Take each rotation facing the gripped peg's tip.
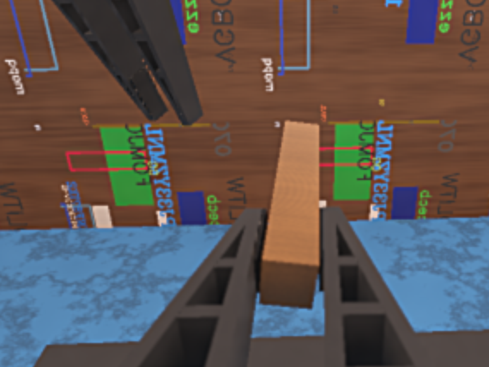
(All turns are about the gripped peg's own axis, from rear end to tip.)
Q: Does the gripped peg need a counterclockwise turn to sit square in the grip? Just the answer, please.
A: No
